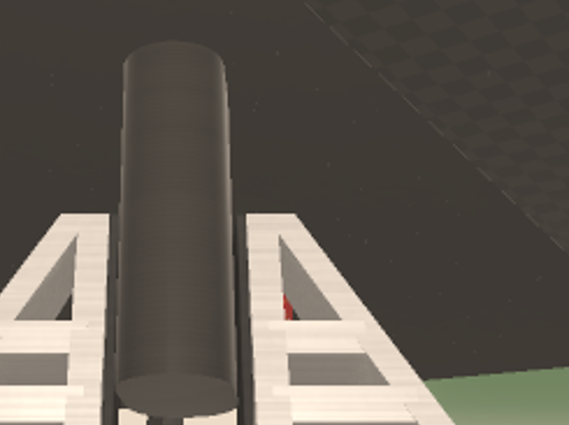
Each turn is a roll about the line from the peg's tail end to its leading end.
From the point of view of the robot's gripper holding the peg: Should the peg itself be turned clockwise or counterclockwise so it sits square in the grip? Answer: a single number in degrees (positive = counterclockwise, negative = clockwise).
-6
